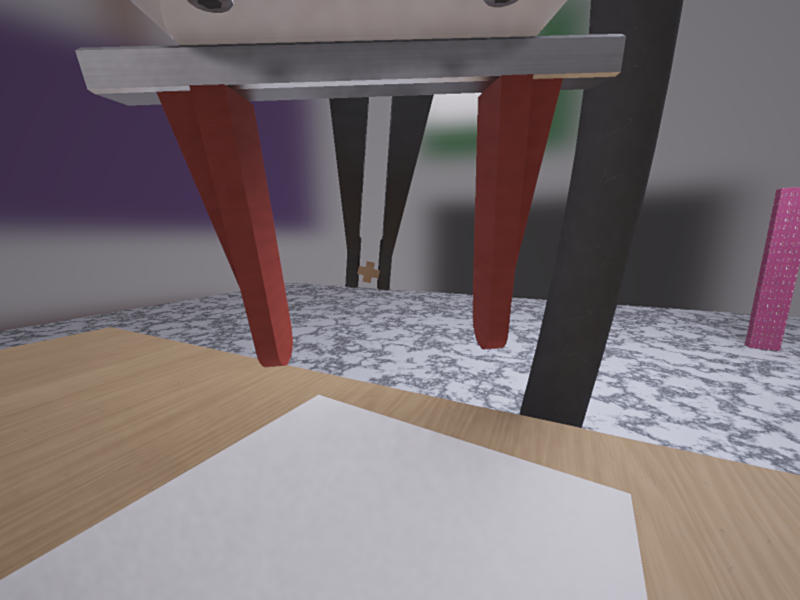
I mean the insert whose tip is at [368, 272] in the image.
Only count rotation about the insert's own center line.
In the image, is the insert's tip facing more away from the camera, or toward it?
toward
